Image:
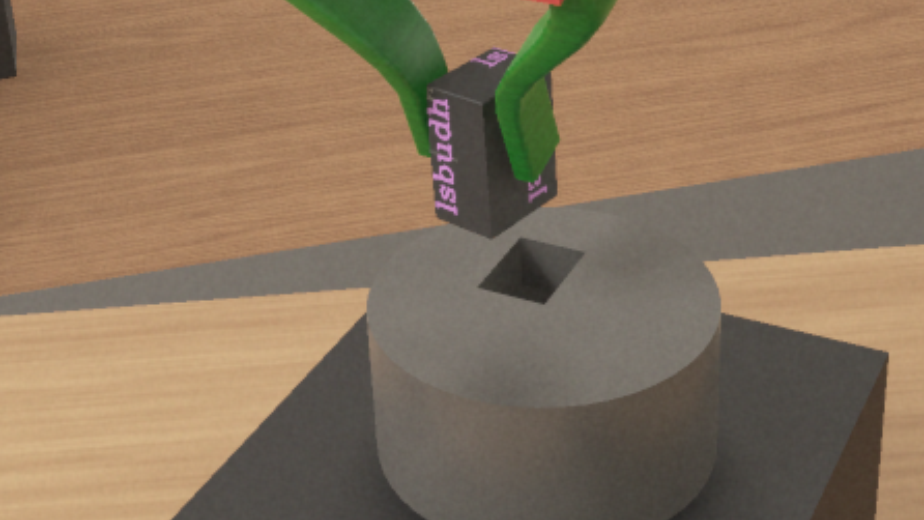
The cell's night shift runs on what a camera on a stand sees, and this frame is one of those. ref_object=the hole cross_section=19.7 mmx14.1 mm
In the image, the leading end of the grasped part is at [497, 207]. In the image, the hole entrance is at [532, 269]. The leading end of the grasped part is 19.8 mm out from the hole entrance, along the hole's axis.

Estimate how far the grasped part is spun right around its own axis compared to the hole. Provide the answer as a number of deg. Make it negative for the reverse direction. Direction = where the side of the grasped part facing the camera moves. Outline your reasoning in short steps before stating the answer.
Across its lower end, its midline runs from [469, 197] to [525, 218]
Matched to the hole, that would run from [464, 201] to [530, 214]
So it's rolled about 14° left
Final answer: -14

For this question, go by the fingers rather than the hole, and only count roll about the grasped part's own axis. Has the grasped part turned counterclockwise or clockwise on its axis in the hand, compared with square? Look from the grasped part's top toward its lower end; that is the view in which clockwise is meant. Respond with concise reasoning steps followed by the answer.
Across its lower end, its midline runs from [469, 197] to [525, 218]
Square in the fingers, that would run from [465, 200] to [529, 215]
So it's rolled about 11° clockwise
Final answer: Clockwise

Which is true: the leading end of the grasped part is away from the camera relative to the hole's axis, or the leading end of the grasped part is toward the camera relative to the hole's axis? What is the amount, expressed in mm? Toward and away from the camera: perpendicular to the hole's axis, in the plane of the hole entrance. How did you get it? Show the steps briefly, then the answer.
Lower end at [497, 207], hole at [532, 269]
Gap along the axis ≈ 19.8 mm
Pushed straight in, it lands at [500, 297]
Its miss has a component of 27.0 px toward the camera
Scale that way ≈ 2.91 px/mm
Offset = 27.0 / 2.91 = 9.3 mm
Final answer: 9.3 mm toward
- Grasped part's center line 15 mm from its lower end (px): [492, 135]
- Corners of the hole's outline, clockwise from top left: [520, 237], [586, 252], [544, 304], [476, 287]
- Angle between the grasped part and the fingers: 20°
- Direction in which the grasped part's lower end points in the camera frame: [0.09, 0.90, 0.43]
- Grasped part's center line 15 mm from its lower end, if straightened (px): [494, 136]
